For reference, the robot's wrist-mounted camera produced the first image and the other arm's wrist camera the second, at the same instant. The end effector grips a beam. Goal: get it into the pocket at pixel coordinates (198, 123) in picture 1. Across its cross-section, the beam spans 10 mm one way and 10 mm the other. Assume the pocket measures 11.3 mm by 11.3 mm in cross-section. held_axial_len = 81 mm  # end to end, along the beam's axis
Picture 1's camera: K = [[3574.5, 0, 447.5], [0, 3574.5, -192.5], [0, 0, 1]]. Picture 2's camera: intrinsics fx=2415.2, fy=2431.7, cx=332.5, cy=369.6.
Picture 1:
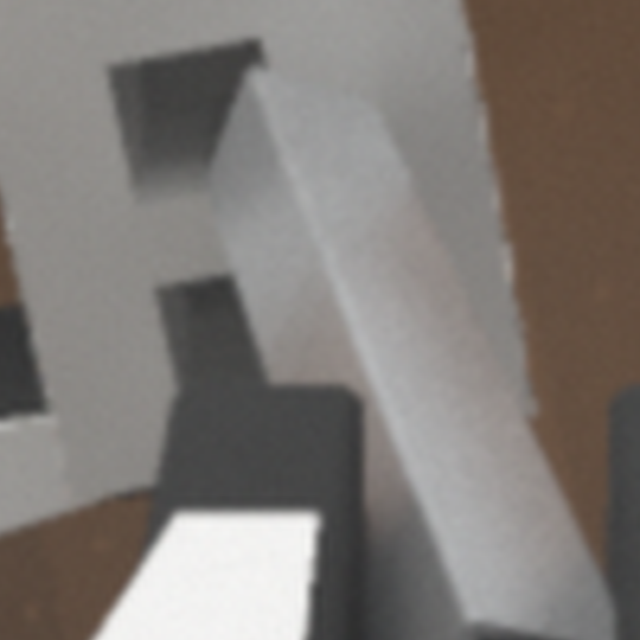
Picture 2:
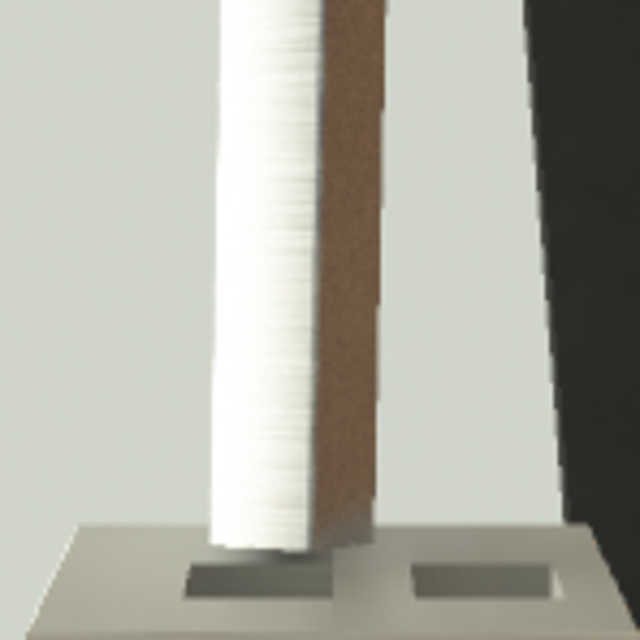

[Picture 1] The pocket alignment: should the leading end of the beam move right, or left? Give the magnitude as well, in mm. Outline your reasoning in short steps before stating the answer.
Tip at (290, 146), pocket at (198, 123)
Gap along the axis ≈ 1.5 mm
Pushed straight in, it lands at (290, 139)
Its miss has a component of 91.7 px right
Scale that way ≈ 13.88 px/mm
Offset = 91.7 / 13.88 = 6.6 mm
So: 6.6 mm left

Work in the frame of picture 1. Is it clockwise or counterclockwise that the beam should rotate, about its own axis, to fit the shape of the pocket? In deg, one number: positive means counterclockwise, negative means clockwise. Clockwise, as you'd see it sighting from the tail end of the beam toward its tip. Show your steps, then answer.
Across its tip, its midline runs from (225, 128) to (354, 165)
Matched to the pocket, that would run from (222, 162) to (357, 130)
So it's rolled about 31° clockwise
So: +31

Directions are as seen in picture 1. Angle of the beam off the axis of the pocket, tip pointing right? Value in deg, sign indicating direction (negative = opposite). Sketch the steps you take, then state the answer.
Tip at (290, 146)
50 mm back along its center line: (415, 456)
If it were straight, that would be at (296, 465)
The difference has a component of 119.5 px right
At about 17.08 px/mm, that's 119.5 / 17.08 = 7.0 mm
Its tail end leans asin(7.0 / 50) = 8° that way, so its tip points left
So: -8

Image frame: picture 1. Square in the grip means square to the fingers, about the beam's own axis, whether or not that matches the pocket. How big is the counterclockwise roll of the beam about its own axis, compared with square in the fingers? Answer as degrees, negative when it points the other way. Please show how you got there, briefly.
Across its tip, its midline runs from (225, 128) to (354, 165)
Square in the fingers, that would run from (221, 151) to (359, 141)
So it's rolled about 21° clockwise
So: -21

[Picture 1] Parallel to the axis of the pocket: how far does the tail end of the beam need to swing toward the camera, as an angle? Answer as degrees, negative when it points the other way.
0

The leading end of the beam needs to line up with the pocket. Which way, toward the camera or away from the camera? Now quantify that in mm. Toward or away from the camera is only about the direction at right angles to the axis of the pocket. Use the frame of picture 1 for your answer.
1.1 mm toward
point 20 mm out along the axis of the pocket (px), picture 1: (193, 233)
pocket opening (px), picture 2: (259, 580)
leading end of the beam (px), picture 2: (292, 543)
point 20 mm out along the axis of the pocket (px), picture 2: (258, 323)
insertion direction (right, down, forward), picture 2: [0.00, 0.99, 0.15]
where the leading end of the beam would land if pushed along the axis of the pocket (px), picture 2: (292, 561)

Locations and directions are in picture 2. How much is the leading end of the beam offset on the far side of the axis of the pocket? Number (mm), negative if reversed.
+6.2

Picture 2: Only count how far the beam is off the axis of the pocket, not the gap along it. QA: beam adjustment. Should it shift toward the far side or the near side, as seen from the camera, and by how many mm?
Near side, 6.2 mm

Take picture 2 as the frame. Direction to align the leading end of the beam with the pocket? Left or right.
left

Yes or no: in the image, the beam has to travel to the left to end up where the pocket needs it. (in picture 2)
Yes
